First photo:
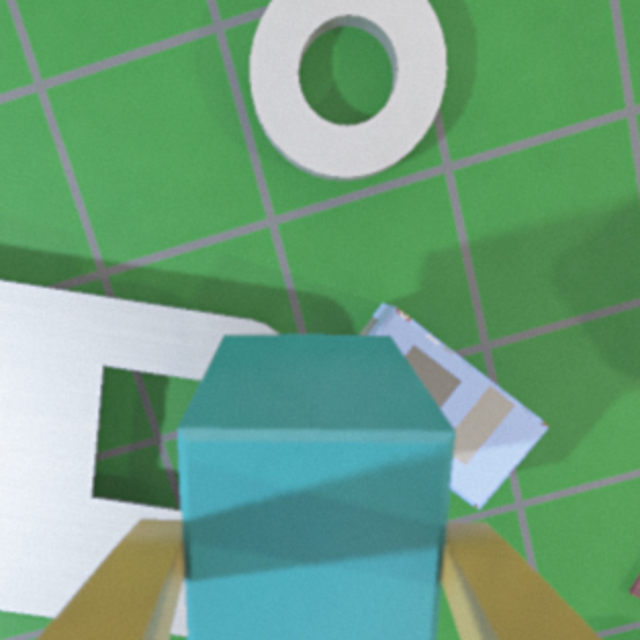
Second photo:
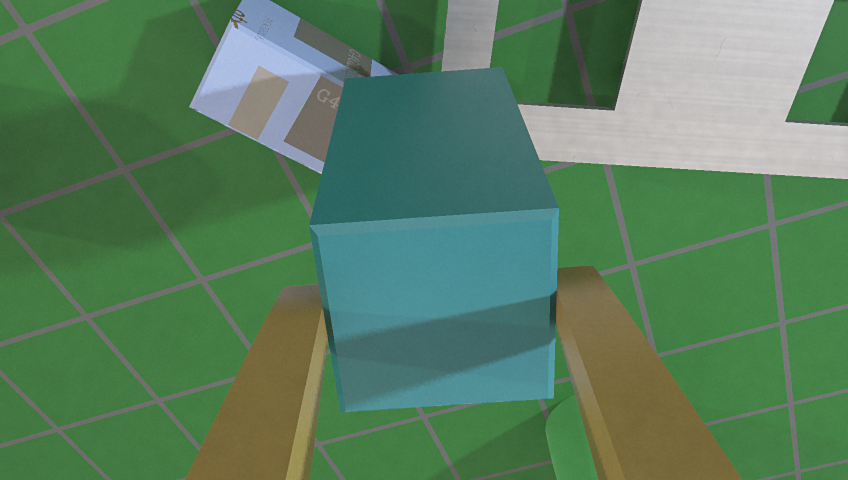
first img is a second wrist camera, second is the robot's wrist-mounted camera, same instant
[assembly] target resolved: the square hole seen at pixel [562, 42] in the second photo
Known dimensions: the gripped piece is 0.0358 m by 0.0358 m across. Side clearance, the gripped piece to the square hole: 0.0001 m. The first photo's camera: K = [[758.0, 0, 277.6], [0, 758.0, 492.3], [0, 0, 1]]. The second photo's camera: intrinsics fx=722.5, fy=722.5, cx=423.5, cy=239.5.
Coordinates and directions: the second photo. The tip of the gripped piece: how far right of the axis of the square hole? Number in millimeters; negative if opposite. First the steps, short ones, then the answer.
Tip at (428, 144), square hole at (562, 42)
Gap along the axis ≈ 26.6 mm
Pushed straight in, it lands at (426, 97)
Its miss has a component of 145.2 px left
Scale that way ≈ 3.81 px/mm
Offset = 145.2 / 3.81 = 38.1 mm
Answer: -38.1
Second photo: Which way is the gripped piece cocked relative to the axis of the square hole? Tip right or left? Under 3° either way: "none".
none
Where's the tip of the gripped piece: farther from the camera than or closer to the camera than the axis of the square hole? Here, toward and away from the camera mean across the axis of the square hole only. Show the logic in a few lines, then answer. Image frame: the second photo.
The second photo: tip at (428, 144), square hole at (562, 42)
The first photo: tip at (305, 413), square hole at (164, 443)
Let g be the gap along the axis, d the offset away from the second photo's camera, and s the offset to the right in the second photo
s ≈ -38.1 mm
In the second photo it looks 6.1 mm out along the axis: 0.39 g + 0.89 d + 0.22 s = 6.1
In the first photo it looks -23.9 mm out along the axis: 0.26 g - 0.63 d + 0.73 s = -23.9
Solving: g = 26.4 mm, d = 4.7 mm
Answer: Farther
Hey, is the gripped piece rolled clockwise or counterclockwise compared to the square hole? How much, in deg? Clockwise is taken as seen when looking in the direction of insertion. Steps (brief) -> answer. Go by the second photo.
Across its tip, its midline runs from (359, 148) to (497, 139)
Matched to the square hole, that would run from (359, 139) to (497, 148)
So it's rolled about 8° counterclockwise
Answer: Counterclockwise, 8°
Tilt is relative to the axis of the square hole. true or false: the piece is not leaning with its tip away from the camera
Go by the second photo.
false
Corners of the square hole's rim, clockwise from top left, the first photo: (102, 364), (241, 386), (223, 517), (90, 498)
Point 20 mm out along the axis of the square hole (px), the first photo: (151, 460)
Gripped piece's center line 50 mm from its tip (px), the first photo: (310, 496)
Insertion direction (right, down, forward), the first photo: [0.01, -0.27, 0.96]
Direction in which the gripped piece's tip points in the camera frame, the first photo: [0.02, -0.37, 0.93]
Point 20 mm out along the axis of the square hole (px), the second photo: (577, 73)
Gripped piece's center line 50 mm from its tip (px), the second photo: (435, 248)
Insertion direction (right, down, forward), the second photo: [-0.02, -0.58, 0.81]
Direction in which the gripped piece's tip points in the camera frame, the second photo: [-0.02, -0.49, 0.87]
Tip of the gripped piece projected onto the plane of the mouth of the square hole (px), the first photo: (302, 396)
